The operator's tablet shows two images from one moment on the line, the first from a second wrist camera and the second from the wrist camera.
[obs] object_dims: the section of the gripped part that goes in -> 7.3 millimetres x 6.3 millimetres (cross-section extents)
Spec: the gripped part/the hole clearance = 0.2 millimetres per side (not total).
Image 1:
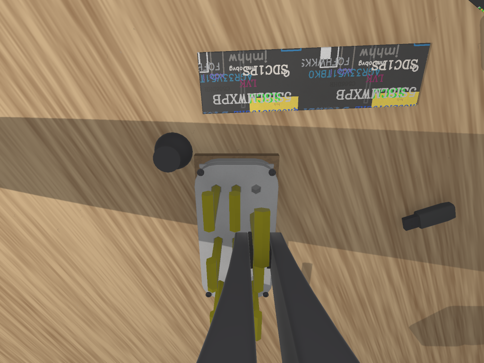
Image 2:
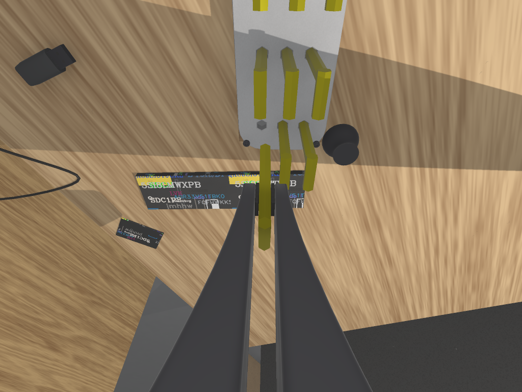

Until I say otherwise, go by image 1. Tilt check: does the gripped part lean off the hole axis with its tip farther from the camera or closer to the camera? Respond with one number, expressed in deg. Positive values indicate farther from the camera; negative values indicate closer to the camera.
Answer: 14
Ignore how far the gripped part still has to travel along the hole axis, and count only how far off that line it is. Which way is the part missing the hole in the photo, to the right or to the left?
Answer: It's missing it to the left.
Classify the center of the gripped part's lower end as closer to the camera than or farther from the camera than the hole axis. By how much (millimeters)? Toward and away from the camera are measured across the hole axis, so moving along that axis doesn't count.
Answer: Farther, 2 mm
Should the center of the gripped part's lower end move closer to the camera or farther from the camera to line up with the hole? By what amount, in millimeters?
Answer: Closer, 2 mm
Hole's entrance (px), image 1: (256, 189)
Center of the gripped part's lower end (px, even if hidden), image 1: (254, 216)
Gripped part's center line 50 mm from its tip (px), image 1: (260, 249)
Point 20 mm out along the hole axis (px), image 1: (257, 201)
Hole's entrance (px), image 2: (261, 125)
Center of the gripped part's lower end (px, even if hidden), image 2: (265, 147)
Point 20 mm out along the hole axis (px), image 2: (261, 138)
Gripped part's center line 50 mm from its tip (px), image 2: (264, 215)
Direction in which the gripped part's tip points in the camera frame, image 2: [0.02, -0.81, 0.59]
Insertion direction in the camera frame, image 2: [0.03, -0.64, 0.77]
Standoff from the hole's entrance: 36 mm
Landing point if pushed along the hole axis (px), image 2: (265, 122)
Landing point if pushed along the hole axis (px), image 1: (252, 192)
